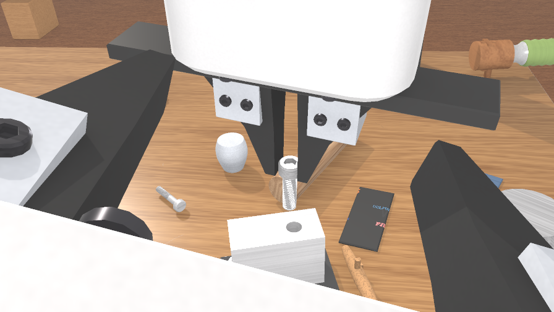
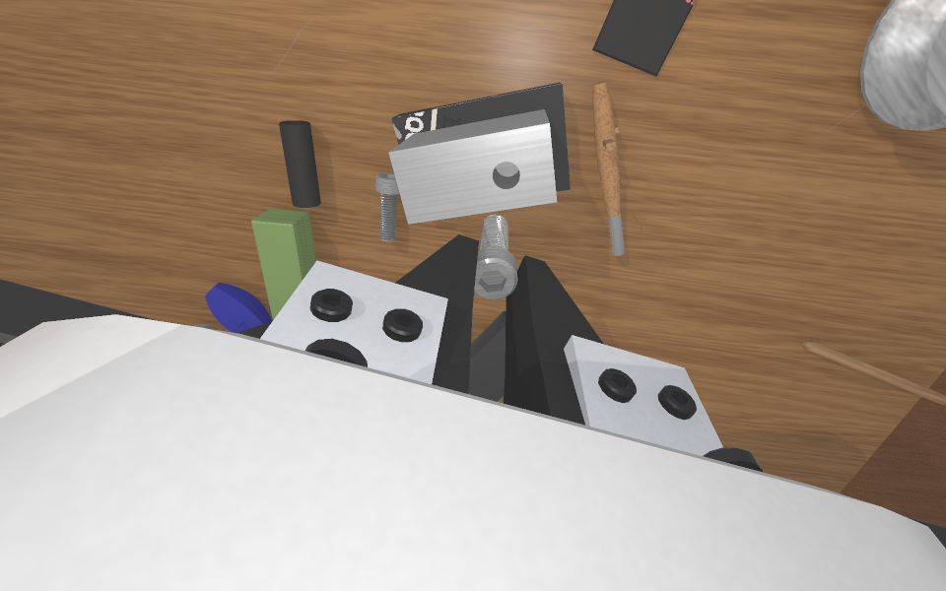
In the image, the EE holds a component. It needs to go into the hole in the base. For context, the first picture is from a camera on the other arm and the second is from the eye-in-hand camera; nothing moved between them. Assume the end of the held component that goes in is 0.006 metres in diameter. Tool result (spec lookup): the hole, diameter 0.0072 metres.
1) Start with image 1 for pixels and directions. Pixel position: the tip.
(289, 205)

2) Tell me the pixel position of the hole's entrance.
(293, 227)

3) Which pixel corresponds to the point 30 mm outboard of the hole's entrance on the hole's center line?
(292, 173)

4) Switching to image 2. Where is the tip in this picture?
(495, 225)

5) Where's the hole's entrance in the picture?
(506, 175)

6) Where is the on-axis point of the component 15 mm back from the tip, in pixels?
(493, 257)

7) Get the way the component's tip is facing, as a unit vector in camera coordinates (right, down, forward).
[0.06, -0.57, 0.82]

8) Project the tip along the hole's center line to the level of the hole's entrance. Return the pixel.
(499, 201)

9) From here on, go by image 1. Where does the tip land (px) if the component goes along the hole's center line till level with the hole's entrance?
(290, 237)

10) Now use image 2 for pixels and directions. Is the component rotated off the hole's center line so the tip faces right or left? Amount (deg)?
left, 3 degrees

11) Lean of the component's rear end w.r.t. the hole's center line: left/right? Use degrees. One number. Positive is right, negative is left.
3

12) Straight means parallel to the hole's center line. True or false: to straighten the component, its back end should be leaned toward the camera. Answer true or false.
true

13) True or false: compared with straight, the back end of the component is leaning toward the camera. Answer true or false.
false

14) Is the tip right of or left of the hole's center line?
left

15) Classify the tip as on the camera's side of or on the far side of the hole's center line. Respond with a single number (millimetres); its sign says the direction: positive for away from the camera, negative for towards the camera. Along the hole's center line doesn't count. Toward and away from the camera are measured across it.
7.1

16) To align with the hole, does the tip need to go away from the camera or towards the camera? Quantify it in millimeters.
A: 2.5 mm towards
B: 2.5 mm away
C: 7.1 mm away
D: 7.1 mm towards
D

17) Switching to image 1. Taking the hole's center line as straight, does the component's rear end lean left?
no
